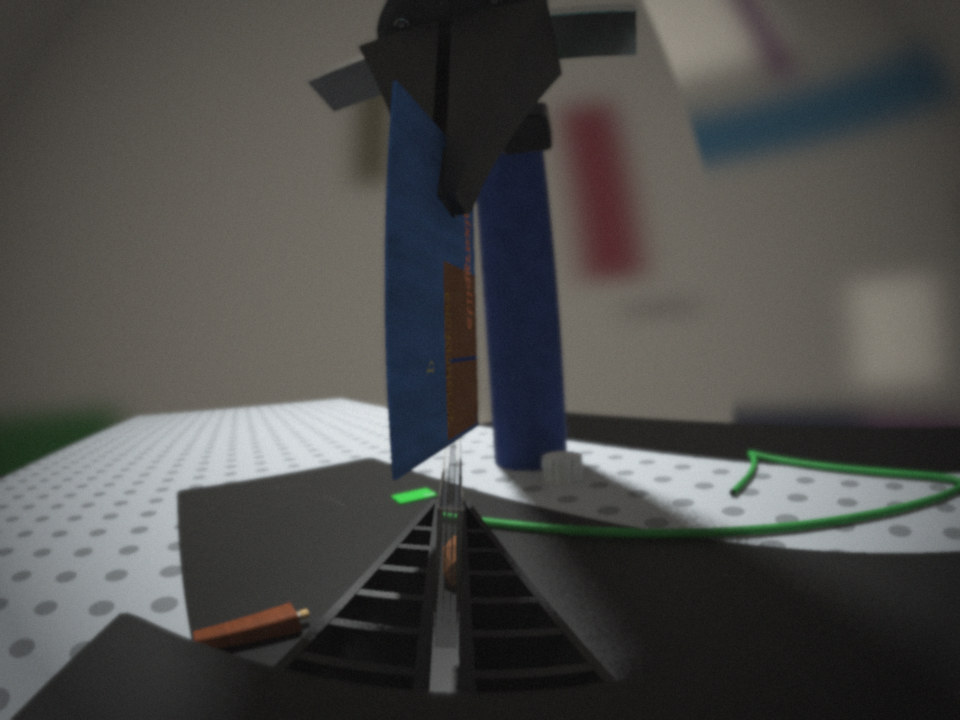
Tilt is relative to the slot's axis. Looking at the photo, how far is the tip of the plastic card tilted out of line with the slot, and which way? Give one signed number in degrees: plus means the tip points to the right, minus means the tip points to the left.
5°
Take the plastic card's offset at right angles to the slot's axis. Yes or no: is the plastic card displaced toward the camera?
Yes
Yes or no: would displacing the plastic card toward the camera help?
No
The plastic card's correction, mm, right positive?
2 mm
